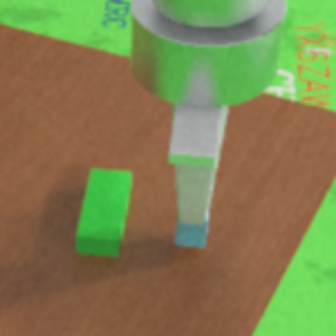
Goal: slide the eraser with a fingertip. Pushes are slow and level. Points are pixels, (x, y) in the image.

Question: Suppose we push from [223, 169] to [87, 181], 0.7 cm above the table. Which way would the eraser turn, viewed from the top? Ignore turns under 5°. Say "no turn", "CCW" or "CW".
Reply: CCW
